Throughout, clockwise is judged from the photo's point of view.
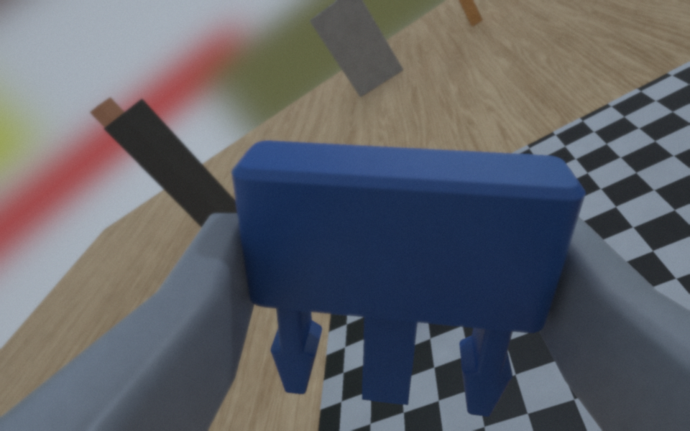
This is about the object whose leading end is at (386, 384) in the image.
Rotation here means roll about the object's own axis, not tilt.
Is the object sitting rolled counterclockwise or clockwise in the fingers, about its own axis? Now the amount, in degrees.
8 degrees clockwise
